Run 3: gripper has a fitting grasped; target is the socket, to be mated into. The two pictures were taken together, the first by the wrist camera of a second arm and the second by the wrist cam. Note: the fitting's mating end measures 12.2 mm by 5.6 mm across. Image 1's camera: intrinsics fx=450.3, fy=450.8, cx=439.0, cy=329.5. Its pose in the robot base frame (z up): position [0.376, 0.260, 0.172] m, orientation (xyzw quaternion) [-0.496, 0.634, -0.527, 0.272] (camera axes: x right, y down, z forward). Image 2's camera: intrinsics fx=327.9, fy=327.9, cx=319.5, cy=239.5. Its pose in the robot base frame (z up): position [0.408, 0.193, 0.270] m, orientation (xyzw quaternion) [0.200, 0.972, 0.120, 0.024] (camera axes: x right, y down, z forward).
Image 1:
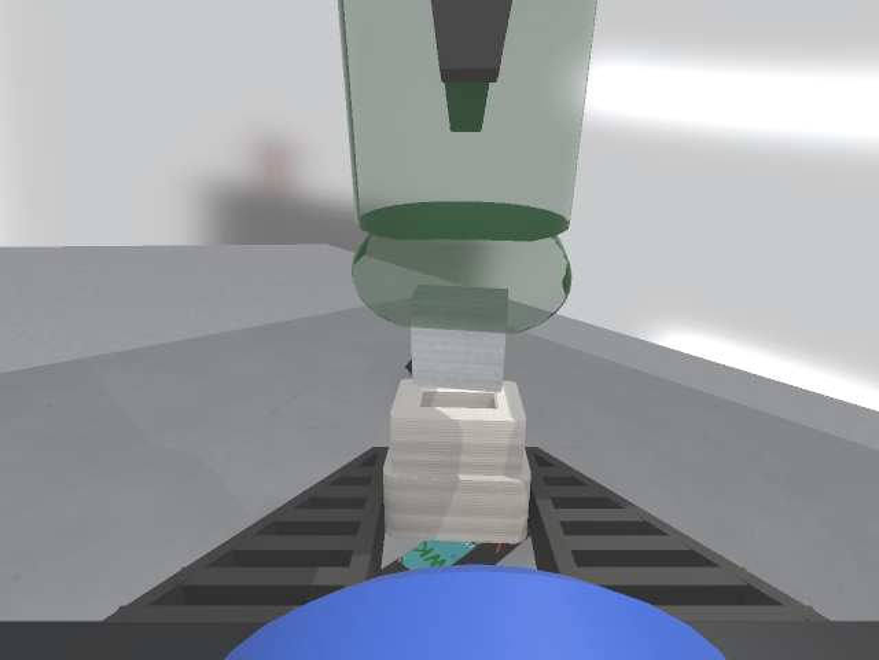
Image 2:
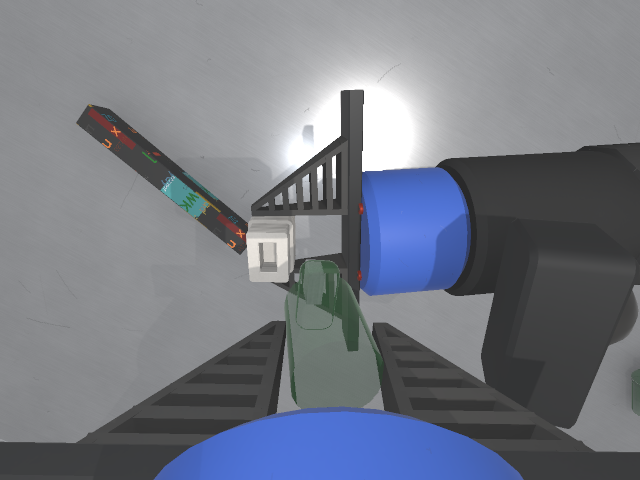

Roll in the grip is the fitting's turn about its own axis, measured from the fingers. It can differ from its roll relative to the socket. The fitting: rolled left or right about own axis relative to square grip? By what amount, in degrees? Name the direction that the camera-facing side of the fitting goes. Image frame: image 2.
6° right
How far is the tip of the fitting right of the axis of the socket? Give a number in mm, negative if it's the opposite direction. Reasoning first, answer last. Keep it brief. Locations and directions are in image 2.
Tip at (311, 272), socket at (267, 258)
Gap along the axis ≈ 12.0 mm
Pushed straight in, it lands at (311, 258)
Its miss has a component of 43.4 px right
Scale that way ≈ 2.33 px/mm
Offset = 43.4 / 2.33 = 18.6 mm
Final answer: 18.6
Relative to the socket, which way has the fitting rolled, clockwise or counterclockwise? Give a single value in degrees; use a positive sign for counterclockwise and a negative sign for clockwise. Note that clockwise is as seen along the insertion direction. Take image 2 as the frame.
-6
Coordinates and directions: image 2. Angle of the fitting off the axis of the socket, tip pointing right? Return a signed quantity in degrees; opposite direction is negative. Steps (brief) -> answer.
Tip at (311, 272)
50 mm back along its center line: (335, 368)
If it were straight, that would be at (305, 369)
The difference has a component of 29.1 px right
At about 3.84 px/mm, that's 29.1 / 3.84 = 7.6 mm
Its tail end leans asin(7.6 / 50) = 9° that way, so its tip points left
Final answer: -9
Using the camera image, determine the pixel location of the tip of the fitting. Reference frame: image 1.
(458, 378)
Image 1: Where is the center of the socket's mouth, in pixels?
(457, 397)
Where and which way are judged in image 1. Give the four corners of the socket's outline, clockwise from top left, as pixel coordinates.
(422, 389), (493, 390), (496, 407), (419, 405)
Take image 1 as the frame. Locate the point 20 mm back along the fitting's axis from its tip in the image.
(461, 239)
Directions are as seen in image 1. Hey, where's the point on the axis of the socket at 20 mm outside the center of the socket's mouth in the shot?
(459, 294)
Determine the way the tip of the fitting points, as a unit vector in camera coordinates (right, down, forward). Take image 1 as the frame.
[0.00, 0.90, 0.44]
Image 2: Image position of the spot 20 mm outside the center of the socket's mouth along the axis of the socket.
(259, 282)
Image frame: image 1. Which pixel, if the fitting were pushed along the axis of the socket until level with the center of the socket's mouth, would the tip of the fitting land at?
(457, 453)
